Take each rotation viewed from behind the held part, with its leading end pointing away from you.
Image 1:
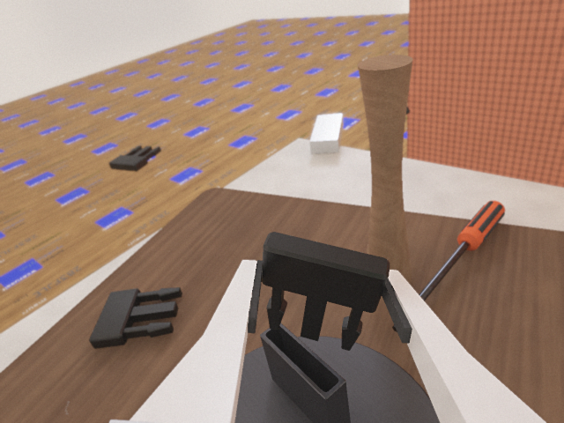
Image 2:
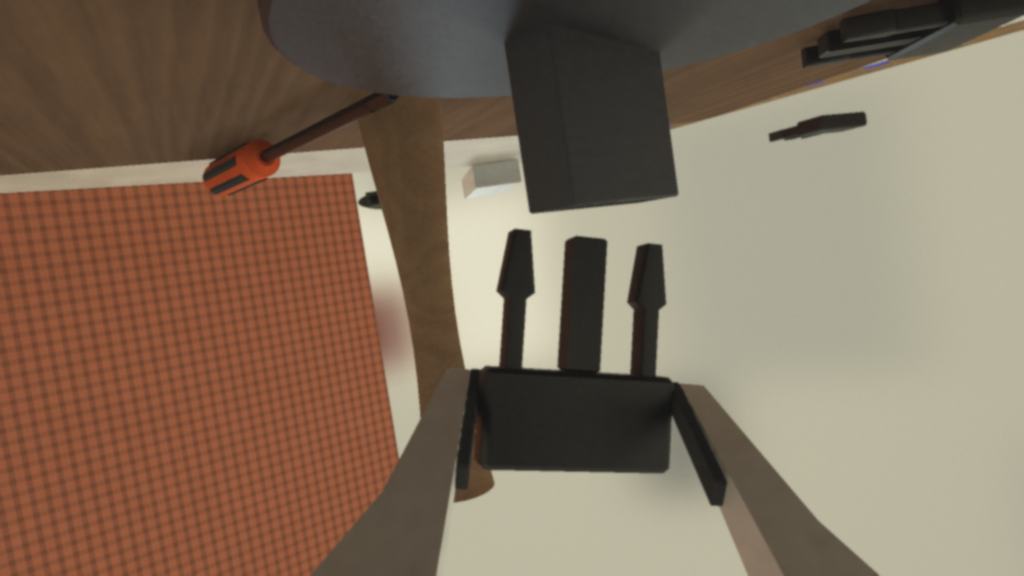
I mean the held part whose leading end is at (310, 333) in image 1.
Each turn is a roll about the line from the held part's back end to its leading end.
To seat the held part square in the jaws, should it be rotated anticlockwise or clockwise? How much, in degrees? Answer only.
13 degrees anticlockwise

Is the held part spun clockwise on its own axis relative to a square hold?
yes
